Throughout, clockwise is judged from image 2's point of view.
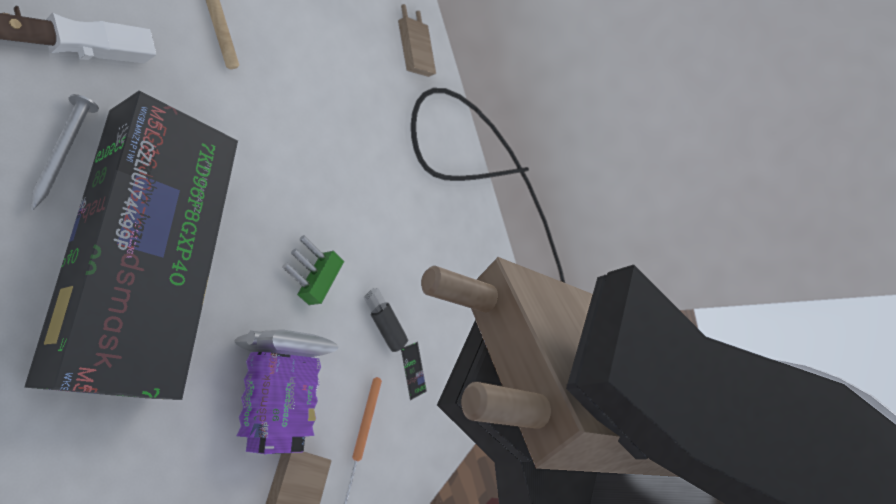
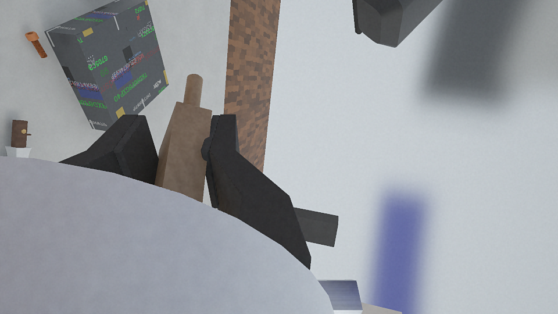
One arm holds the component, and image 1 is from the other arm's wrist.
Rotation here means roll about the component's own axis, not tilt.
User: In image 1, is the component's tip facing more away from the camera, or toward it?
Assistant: toward
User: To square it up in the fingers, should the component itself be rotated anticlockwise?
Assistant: yes
